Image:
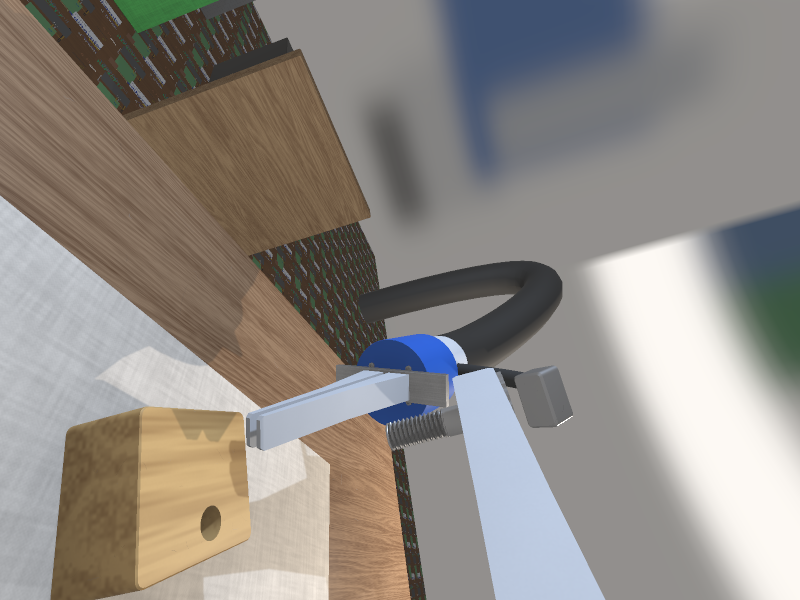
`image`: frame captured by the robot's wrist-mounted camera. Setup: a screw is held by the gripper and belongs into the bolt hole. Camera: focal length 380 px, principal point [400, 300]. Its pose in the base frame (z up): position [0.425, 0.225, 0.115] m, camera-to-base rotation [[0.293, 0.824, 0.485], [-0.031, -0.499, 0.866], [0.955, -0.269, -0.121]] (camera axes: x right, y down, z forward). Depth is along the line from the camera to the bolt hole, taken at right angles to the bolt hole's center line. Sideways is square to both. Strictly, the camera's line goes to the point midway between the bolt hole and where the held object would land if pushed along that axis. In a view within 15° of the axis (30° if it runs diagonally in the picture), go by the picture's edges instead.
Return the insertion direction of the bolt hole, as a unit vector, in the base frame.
[0.00, 0.00, -1.00]
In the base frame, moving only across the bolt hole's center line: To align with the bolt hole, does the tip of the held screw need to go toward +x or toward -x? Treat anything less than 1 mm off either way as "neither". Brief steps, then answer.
Move toward the bottom of the picture ≈ 17.5 mm, along [0.62, -0.78, 0.00]
Move away from the viewer ≈ -2.2 mm, along [0.78, 0.62, 0.00]
x: 17.5 × 0.62 + -2.2 × 0.78 = 9.1 mm
Answer: +x
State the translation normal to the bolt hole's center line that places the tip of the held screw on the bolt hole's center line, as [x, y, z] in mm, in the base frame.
[9.2, -15.1, 0.0]
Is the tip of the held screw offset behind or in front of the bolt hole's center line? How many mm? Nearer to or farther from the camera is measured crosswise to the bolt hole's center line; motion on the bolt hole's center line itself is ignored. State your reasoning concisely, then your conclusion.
Leading end at [389, 436], bolt hole at [211, 522]
Gap along the axis ≈ 84.4 mm
Pushed straight in, it lands at [213, 478]
Its miss has a component of 3.4 px away from the viewer
Scale that way ≈ 1.53 px/mm
Offset = 3.4 / 1.53 = 2.2 mm
Answer: behind, 2.2 mm
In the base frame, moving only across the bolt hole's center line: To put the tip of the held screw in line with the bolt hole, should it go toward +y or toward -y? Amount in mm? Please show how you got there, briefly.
Move toward the bottom of the picture ≈ 17.5 mm, along [0.62, -0.78, 0.00]
Move away from the viewer ≈ -2.2 mm, along [0.78, 0.62, 0.00]
y: 17.5 × -0.78 + -2.2 × 0.62 = -15.0 mm
Answer: -y, 15.0 mm
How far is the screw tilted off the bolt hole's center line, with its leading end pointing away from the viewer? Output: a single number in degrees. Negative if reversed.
2
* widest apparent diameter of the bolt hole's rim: 36 px
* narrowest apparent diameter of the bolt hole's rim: 20 px
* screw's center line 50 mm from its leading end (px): [504, 407]
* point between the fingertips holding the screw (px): [481, 404]
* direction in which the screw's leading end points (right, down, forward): [-0.94, 0.29, 0.15]
